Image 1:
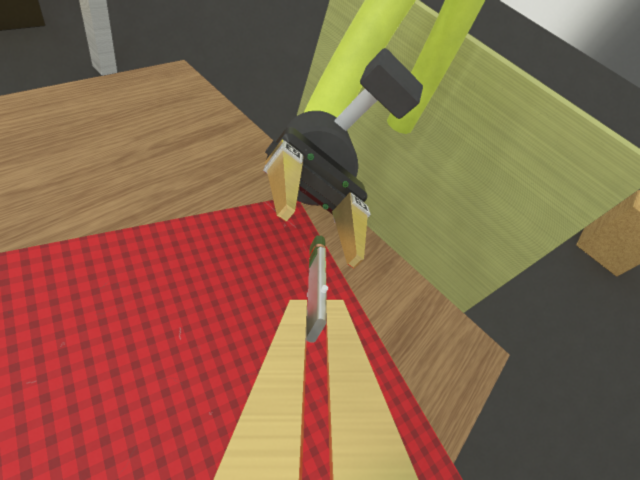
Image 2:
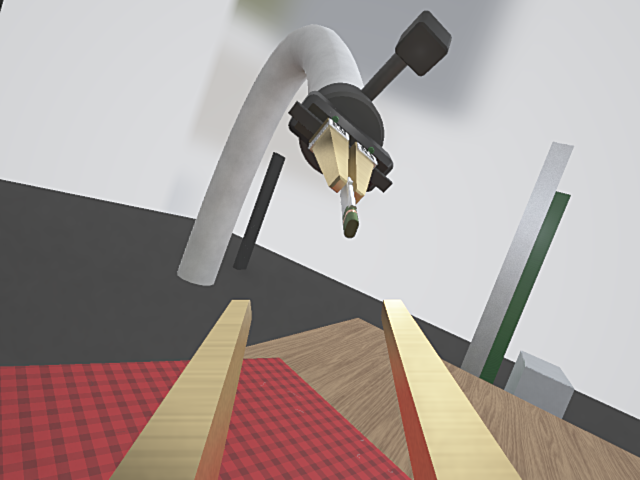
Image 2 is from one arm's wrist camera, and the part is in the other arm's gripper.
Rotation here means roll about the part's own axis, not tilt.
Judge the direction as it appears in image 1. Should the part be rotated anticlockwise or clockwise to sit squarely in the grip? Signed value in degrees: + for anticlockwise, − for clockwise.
24
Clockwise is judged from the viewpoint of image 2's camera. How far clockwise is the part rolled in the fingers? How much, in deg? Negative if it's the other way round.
-24
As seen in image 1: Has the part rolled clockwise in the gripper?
Yes
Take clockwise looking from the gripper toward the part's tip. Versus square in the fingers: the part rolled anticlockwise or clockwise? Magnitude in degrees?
Clockwise, 24°
